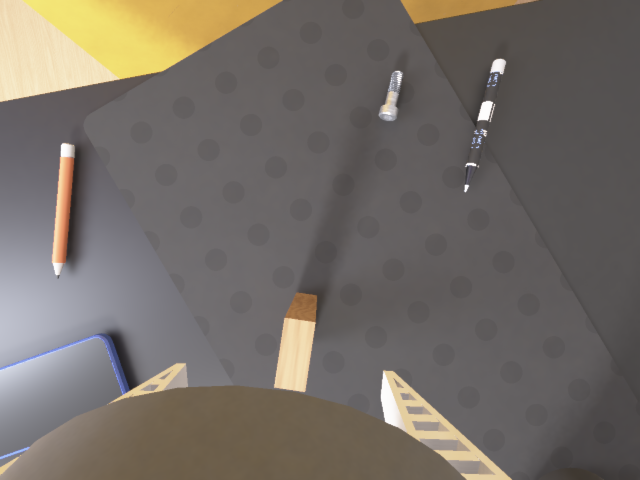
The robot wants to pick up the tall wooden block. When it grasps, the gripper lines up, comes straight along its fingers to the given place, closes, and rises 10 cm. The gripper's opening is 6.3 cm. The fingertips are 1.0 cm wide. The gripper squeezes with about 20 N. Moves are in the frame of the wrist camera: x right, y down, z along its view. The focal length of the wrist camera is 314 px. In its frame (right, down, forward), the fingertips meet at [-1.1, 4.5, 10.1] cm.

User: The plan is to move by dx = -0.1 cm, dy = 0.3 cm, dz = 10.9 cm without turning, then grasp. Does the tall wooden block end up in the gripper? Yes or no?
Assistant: Yes

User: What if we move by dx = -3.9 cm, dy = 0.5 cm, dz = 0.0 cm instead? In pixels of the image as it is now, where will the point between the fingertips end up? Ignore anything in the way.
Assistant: [162, 397]

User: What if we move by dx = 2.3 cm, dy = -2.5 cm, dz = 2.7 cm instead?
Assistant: [349, 289]

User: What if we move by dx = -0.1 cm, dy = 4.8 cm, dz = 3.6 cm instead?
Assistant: [291, 454]

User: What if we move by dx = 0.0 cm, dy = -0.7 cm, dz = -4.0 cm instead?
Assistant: [261, 434]
